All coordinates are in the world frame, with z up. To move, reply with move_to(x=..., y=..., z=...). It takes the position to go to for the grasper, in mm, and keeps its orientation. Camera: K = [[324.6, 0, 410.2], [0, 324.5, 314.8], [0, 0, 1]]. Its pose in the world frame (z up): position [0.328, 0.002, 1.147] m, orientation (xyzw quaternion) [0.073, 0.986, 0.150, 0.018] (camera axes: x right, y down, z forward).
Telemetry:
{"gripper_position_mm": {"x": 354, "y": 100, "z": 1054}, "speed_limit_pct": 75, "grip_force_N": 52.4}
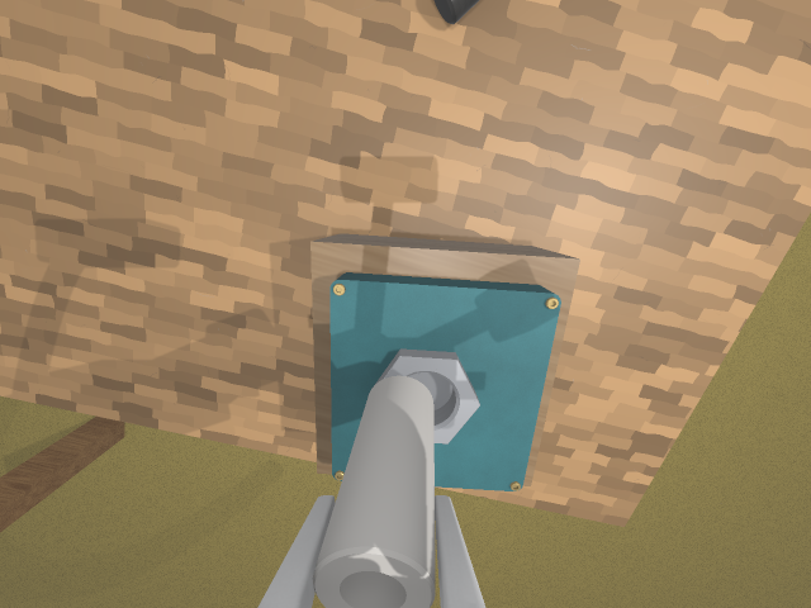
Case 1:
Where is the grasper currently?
{"x": 354, "y": 100, "z": 1054}
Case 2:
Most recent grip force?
52.4 N
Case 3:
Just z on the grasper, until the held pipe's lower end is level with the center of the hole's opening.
move_to(x=354, y=100, z=1038)
